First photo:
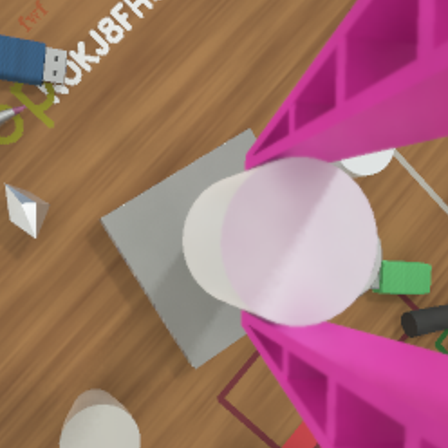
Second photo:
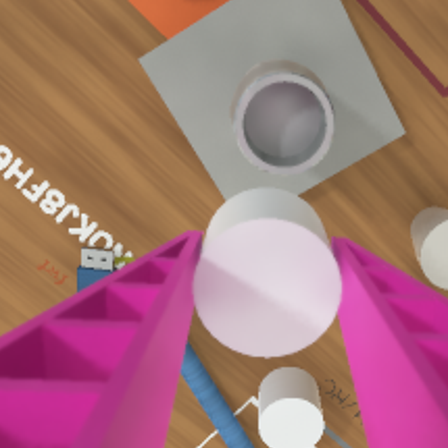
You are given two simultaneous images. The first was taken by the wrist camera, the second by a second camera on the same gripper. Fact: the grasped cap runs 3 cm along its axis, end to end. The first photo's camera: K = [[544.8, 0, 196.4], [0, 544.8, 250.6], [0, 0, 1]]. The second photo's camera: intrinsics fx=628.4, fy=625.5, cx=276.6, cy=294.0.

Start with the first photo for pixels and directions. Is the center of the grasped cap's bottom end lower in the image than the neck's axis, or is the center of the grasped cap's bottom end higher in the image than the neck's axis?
Higher
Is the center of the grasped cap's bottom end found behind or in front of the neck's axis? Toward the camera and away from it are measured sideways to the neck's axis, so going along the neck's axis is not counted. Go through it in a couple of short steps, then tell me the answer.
Leading end at x=245, y=240, neck at x=340, y=255
Gap along the axis ≈ 8.0 mm
Pushed straight on, it lands at x=234, y=240
Its miss has a component of 106.2 px toward the viewer
Scale that way ≈ 3.73 px/mm
Offset = 106.2 / 3.73 = 28.5 mm
So: In front
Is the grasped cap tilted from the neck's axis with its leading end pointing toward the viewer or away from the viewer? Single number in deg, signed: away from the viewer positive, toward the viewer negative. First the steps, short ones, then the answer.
If it were straight, the grasped cap would be seen about 19° from end-on
It's seen about 19° from end-on
Its tail end leans 19 - 19 = 0°
So: 0
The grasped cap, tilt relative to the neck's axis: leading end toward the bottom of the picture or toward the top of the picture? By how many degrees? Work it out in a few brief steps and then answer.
Leading end at x=245, y=240
30 mm back along its center line: x=301, y=241
If it were straight, that would be at x=301, y=241
The difference has a component of 0.3 px toward the bottom of the picture
At about 5.71 px/mm, that's 0.3 / 5.71 = 0.1 mm
Its tail end leans asin(0.1 / 30) = 0° that way
So: 0 degrees
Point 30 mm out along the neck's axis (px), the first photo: x=413, y=260
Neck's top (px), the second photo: x=284, y=125
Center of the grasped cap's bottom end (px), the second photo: x=265, y=247
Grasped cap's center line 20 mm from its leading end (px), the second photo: x=266, y=274
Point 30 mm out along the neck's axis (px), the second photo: x=290, y=141
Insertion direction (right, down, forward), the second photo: [-0.02, -0.36, 0.93]
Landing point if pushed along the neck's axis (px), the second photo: x=265, y=238
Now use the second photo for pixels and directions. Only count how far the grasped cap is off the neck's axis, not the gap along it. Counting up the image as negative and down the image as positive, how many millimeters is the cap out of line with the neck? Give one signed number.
+28.2 mm
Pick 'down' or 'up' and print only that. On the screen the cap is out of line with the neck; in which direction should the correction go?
up
